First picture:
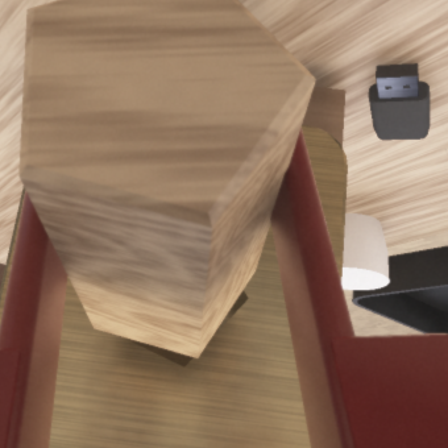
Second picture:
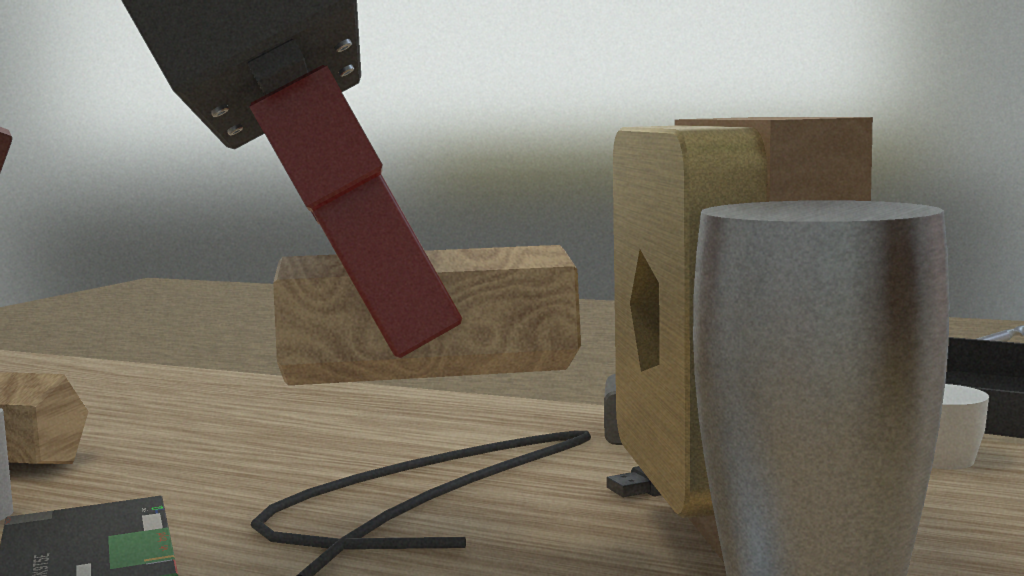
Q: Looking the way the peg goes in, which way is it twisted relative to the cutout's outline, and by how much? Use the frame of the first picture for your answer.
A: Counterclockwise, 9°
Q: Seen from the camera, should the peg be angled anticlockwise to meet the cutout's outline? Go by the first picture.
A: No
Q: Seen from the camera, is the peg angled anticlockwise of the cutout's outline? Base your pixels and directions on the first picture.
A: Yes
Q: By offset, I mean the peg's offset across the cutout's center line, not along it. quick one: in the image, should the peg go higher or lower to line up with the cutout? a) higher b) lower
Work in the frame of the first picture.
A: a
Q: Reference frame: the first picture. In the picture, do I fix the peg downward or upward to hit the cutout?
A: Fix it upward in the picture.
